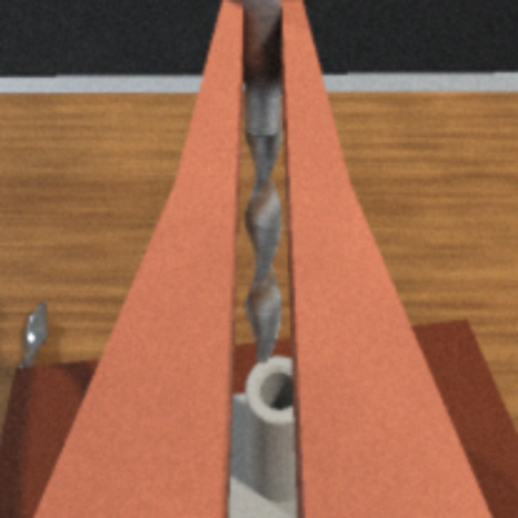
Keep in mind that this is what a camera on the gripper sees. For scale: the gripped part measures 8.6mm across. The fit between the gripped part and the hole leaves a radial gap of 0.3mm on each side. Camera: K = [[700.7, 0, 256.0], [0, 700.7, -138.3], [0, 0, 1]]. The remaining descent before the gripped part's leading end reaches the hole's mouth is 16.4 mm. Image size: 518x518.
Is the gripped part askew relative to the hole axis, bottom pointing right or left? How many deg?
0°
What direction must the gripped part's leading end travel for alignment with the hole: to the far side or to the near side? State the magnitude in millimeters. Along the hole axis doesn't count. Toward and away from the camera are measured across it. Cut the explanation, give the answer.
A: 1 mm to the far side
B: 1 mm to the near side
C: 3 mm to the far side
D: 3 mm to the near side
C
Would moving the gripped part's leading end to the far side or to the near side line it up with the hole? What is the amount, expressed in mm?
far side, 3 mm
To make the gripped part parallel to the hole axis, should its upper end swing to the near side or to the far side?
near side
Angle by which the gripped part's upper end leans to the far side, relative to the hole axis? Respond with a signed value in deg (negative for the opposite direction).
11
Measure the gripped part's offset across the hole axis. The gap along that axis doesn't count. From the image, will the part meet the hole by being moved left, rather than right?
No
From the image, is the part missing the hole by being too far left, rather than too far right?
Yes
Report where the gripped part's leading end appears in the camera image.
[263, 348]
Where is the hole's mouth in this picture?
[279, 387]
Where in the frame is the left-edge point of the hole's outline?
[260, 387]
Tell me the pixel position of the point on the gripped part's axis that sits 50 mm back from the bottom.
[262, 144]
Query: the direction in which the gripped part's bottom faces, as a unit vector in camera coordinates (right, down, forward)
[0.00, 0.99, 0.11]
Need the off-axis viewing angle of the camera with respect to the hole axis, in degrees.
36°
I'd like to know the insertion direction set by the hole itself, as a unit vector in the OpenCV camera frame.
[0.00, 0.96, 0.29]
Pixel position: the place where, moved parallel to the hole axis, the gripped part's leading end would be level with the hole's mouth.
[263, 400]
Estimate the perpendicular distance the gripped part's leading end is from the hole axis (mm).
5 mm
